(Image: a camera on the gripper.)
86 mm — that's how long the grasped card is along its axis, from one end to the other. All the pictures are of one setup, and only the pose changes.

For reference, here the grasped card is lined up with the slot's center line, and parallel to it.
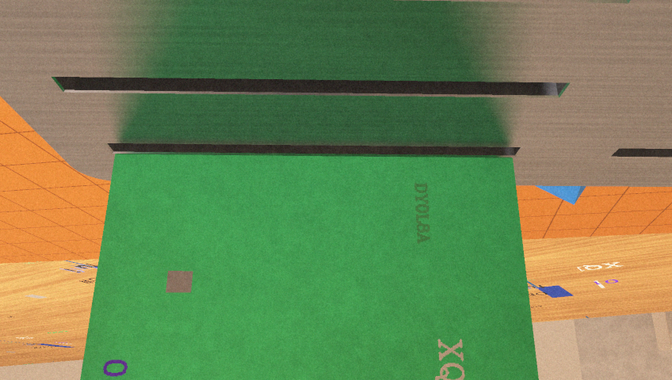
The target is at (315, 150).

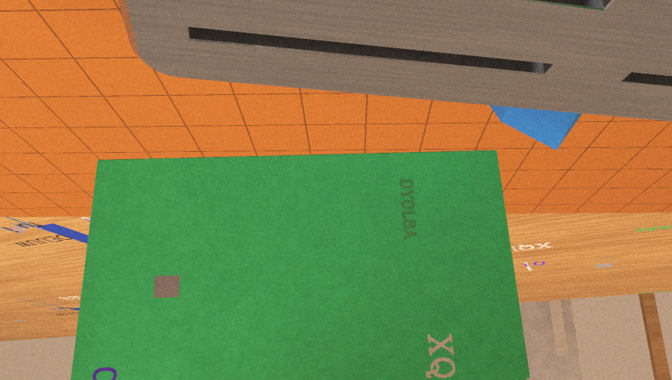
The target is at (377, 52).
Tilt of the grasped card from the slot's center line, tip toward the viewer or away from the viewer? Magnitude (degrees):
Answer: 0°

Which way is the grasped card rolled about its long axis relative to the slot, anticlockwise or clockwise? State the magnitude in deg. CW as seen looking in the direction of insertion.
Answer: 8° anticlockwise

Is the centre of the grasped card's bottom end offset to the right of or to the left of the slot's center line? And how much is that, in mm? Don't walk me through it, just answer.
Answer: 11.3 mm left

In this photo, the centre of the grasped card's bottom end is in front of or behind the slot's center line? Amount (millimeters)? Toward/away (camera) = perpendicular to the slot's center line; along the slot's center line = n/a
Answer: 2.6 mm in front
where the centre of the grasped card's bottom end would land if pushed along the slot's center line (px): (302, 42)

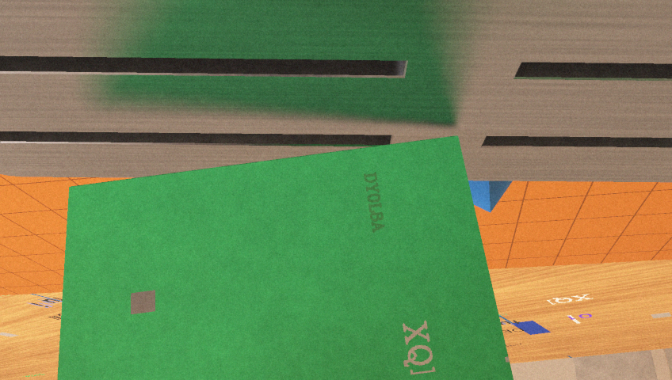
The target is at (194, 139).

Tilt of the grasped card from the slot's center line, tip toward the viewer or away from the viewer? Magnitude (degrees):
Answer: 2° toward

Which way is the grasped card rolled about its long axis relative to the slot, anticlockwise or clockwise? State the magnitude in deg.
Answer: 4° anticlockwise

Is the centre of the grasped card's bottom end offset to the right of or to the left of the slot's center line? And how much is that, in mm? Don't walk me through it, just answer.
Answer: 9.9 mm right

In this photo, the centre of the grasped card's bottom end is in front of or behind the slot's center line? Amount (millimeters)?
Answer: 2.6 mm in front
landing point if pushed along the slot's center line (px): (265, 137)

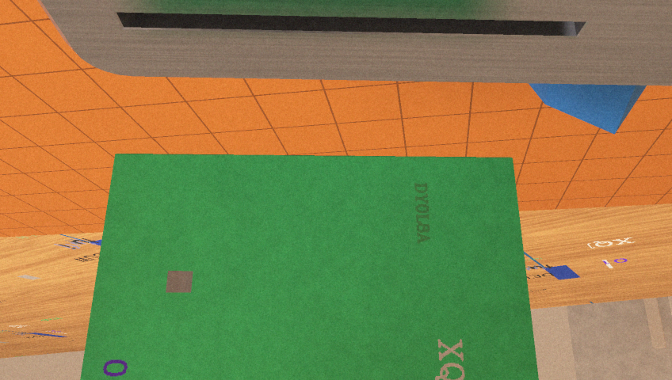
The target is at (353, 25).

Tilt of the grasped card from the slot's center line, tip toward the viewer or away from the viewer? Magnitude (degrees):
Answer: 0°

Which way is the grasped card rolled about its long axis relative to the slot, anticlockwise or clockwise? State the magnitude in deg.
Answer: 1° anticlockwise

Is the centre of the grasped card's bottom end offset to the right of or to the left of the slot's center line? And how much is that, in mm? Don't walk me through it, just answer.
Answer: 4.8 mm left

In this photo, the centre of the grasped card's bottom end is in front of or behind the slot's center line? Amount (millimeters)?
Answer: 14.1 mm behind
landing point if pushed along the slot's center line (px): (316, 87)

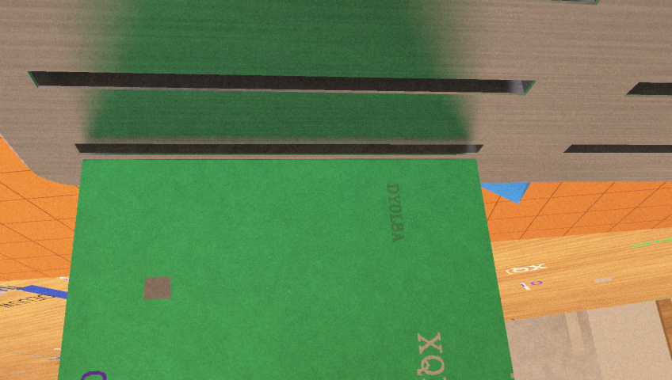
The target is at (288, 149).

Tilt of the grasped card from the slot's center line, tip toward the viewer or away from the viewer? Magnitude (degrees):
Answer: 0°

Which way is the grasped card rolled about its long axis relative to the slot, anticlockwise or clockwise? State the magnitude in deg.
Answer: 0°

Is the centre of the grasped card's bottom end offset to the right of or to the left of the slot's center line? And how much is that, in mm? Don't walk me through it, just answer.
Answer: 0.1 mm left

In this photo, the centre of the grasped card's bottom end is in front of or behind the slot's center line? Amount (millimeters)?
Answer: 0.3 mm behind
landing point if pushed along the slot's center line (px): (288, 150)

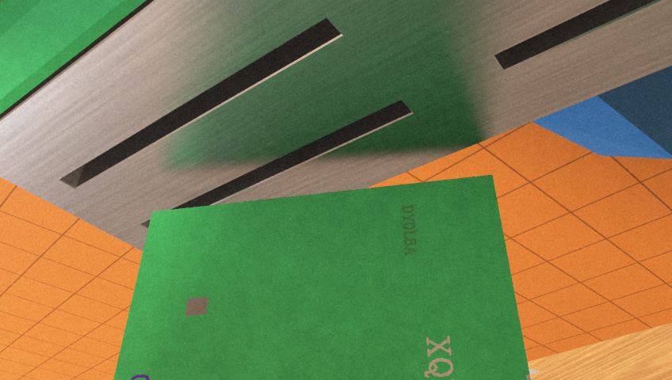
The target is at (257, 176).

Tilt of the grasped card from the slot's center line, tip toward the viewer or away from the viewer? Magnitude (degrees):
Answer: 0°

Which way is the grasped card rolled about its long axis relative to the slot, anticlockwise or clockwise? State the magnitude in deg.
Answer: 26° clockwise

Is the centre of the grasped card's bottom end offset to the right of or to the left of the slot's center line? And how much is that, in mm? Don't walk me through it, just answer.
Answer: 9.4 mm right

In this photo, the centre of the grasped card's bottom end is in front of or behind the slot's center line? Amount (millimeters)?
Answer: 1.9 mm in front
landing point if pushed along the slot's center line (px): (316, 176)

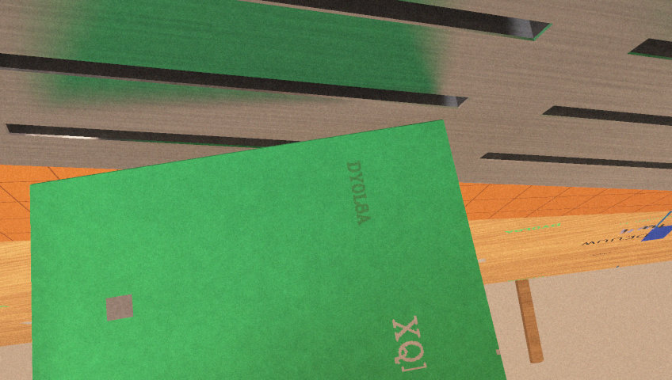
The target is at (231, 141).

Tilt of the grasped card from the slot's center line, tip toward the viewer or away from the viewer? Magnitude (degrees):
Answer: 1° toward

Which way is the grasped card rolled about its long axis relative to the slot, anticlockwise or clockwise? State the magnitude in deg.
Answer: 19° anticlockwise

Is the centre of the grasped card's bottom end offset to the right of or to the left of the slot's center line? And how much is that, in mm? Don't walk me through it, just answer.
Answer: 1.2 mm right

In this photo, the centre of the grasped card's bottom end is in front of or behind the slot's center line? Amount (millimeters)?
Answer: 5.5 mm in front
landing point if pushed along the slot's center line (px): (239, 124)

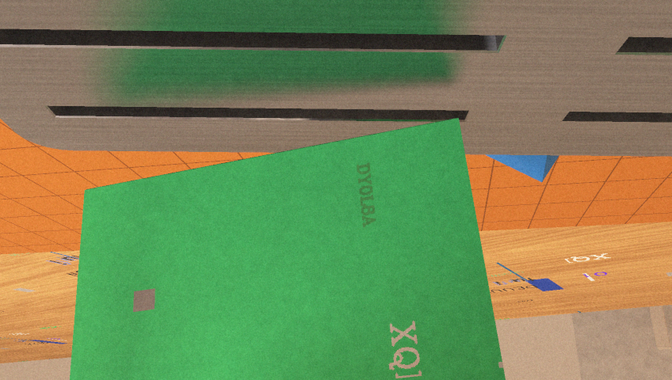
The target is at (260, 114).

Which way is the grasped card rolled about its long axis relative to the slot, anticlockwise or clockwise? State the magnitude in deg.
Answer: 16° anticlockwise

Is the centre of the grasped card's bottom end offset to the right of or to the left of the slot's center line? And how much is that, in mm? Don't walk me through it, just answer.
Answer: 0.2 mm right

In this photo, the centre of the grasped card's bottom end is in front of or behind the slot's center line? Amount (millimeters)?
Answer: 2.9 mm behind
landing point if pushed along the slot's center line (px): (261, 124)
